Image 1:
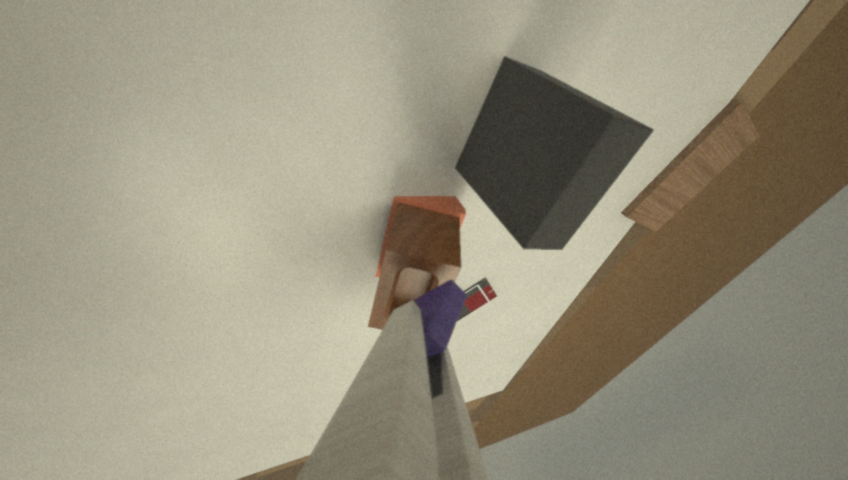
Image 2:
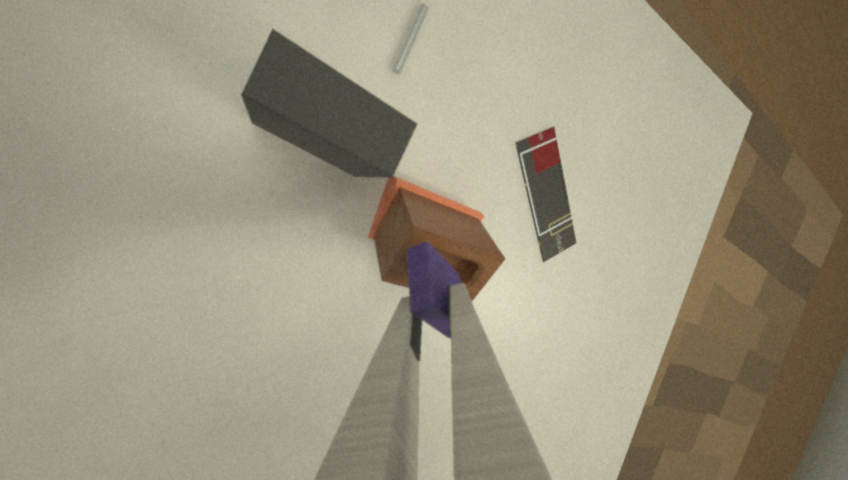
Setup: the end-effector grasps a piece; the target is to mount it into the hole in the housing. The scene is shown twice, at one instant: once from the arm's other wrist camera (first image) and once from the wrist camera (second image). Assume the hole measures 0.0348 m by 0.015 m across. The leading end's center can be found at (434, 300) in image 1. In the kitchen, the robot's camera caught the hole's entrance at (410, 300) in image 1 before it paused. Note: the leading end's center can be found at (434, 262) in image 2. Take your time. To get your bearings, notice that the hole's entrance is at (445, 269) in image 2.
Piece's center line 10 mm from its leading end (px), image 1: (426, 317)
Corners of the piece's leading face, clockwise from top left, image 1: (406, 305), (451, 279), (466, 294), (419, 318)
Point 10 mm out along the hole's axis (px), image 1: (407, 317)
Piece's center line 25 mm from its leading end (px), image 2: (440, 317)
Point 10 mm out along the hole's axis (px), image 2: (451, 284)
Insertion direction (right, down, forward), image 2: [-0.22, -0.57, 0.79]
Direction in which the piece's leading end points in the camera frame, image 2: [-0.07, -0.78, 0.63]
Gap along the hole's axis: 10 mm
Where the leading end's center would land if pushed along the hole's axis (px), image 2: (429, 248)
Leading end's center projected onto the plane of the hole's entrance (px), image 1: (435, 283)
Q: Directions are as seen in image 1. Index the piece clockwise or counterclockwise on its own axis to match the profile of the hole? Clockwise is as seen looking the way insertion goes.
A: Counterclockwise
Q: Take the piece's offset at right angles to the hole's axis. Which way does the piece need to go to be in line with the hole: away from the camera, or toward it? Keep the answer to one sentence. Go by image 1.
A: It needs to go away from the camera.
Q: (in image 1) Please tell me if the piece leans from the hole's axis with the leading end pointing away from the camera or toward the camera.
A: Away
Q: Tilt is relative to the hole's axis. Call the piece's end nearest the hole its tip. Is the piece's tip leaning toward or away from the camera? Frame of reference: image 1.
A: It's leaning away from the camera.
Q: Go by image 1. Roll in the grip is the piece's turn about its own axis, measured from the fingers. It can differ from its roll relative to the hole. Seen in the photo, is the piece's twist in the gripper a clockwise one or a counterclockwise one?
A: It's a counterclockwise twist.
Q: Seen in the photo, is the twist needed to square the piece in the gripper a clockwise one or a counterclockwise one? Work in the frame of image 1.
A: It's a clockwise twist.
